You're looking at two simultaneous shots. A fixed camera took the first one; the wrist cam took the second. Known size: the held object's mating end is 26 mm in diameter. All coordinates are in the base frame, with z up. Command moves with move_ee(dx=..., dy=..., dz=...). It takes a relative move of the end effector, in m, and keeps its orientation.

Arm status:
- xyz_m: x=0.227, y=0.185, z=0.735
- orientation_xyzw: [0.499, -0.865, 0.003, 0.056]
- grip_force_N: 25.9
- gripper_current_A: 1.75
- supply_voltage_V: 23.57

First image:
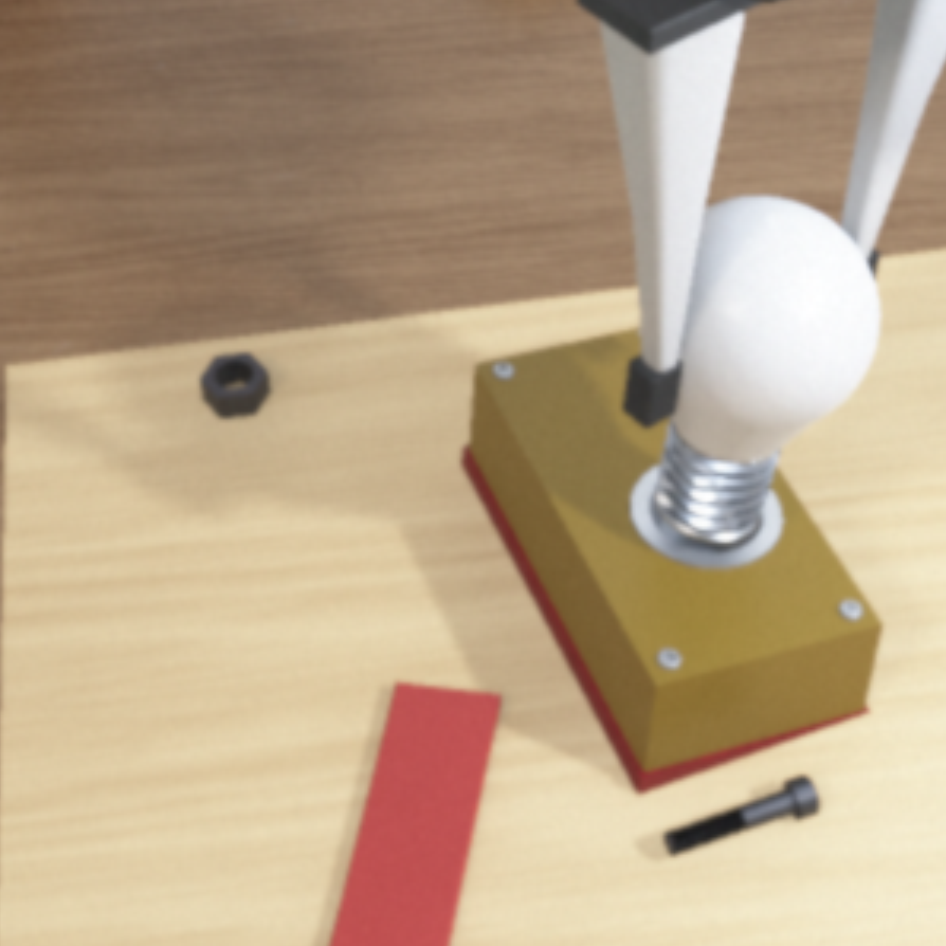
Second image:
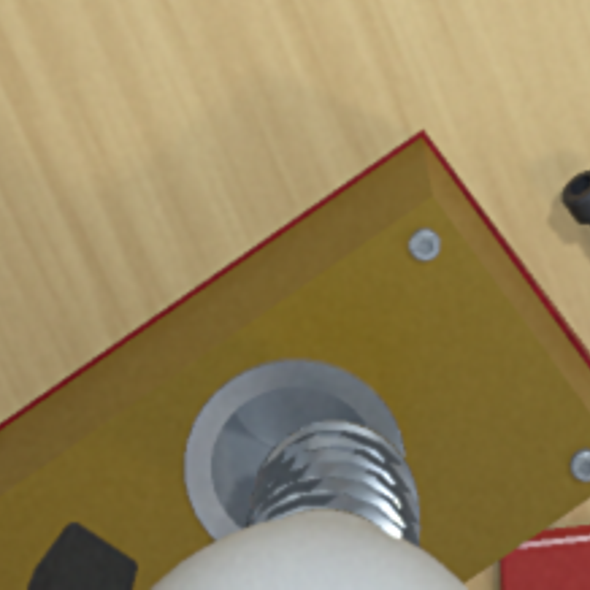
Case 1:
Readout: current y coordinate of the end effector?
0.185 m

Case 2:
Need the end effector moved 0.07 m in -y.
move_ee(dx=0.000, dy=-0.070, dz=0.000)
